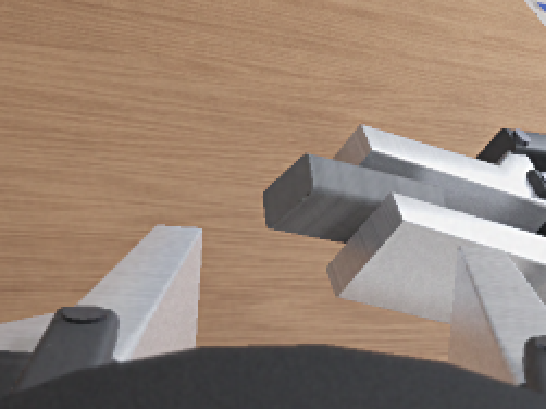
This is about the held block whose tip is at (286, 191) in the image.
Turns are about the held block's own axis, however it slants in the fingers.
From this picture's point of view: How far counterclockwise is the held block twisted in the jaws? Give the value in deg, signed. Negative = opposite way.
-15
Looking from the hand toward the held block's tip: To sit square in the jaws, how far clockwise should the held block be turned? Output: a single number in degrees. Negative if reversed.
+15
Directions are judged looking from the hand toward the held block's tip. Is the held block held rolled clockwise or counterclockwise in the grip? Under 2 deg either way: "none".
Counterclockwise
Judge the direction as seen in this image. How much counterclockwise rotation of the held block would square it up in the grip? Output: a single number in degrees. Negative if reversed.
+15
